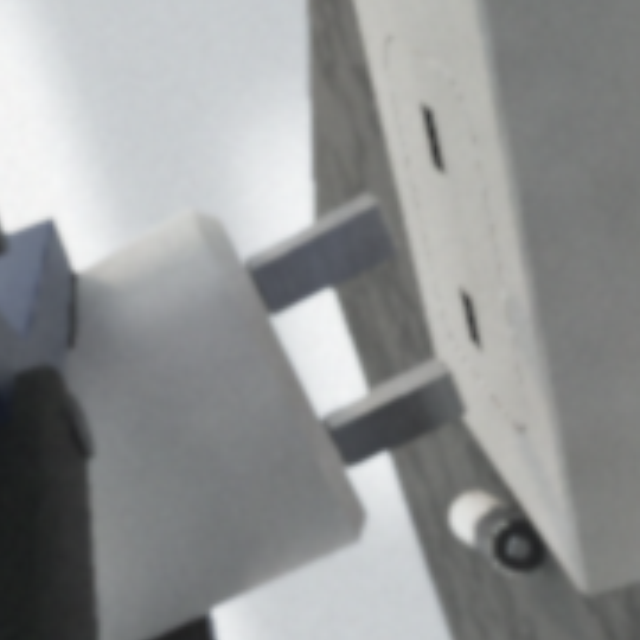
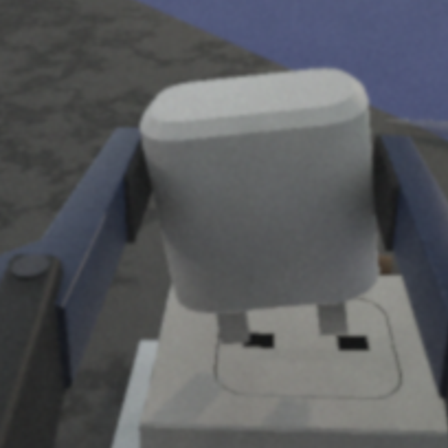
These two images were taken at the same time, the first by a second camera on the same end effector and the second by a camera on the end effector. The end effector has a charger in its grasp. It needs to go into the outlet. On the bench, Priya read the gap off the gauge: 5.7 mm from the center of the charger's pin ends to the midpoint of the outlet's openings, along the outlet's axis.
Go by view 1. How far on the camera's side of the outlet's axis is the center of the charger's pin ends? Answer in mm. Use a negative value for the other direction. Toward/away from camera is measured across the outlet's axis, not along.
1.9
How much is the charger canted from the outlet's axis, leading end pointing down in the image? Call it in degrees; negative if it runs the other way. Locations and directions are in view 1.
-9
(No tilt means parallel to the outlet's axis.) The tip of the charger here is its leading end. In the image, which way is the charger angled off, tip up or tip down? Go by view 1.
Tip up
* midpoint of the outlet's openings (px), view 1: [452, 233]
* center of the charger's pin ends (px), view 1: [422, 306]
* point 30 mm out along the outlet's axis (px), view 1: [197, 321]
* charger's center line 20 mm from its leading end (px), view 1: [260, 387]
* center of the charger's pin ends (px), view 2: [284, 334]
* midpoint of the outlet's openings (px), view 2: [305, 341]
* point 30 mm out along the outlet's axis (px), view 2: [312, 230]
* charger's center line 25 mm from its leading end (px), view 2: [272, 241]
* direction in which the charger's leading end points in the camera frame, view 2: [0.12, 0.92, 0.38]
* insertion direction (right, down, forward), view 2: [-0.03, 0.94, 0.35]
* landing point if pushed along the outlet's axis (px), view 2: [283, 354]
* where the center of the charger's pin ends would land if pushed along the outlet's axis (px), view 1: [473, 289]
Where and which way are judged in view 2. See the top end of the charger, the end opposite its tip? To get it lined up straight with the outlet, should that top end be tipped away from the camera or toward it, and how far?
Away from the camera, 3 degrees.
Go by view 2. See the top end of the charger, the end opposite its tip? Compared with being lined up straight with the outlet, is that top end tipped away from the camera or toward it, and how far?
Toward the camera, 3 degrees.
